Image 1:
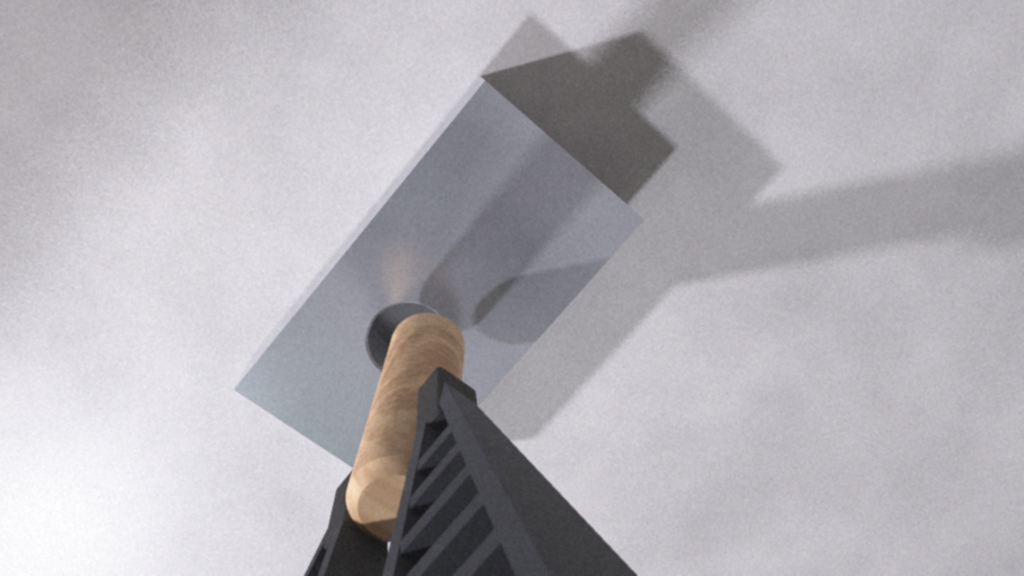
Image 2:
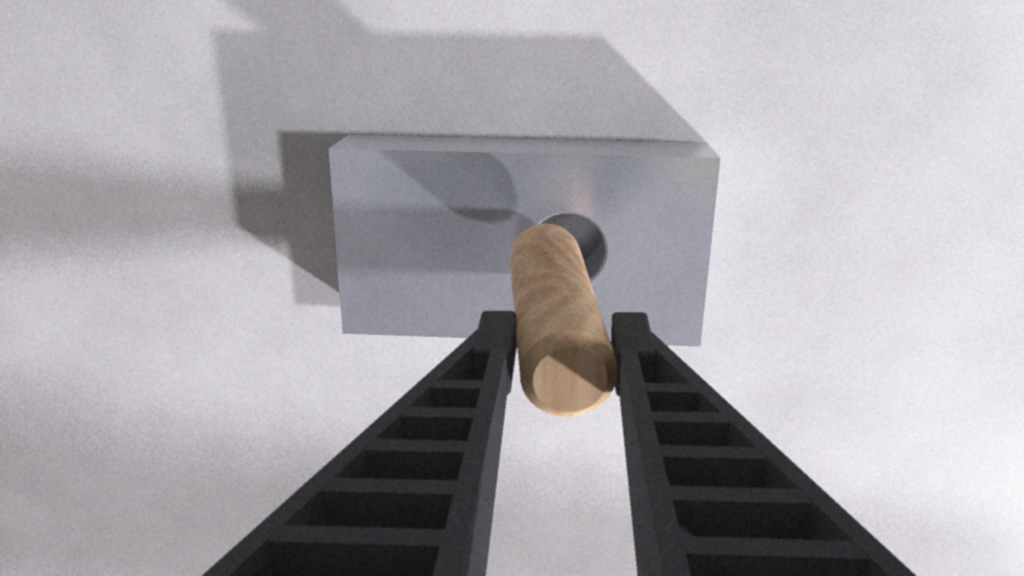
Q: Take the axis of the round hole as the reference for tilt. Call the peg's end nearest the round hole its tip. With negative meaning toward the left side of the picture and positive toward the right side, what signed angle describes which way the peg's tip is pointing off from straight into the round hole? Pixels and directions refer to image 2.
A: -6°
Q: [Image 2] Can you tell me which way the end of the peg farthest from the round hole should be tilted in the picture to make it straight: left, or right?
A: Left
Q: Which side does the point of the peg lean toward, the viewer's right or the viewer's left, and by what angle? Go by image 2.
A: The viewer's left, 6°
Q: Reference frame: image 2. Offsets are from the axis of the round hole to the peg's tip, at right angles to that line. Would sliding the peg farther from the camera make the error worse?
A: No
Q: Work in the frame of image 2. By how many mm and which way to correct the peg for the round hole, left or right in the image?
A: 5.1 mm right
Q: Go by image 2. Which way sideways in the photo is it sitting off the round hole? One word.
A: left
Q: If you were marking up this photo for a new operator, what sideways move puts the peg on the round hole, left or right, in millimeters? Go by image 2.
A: Right, 5.1 mm
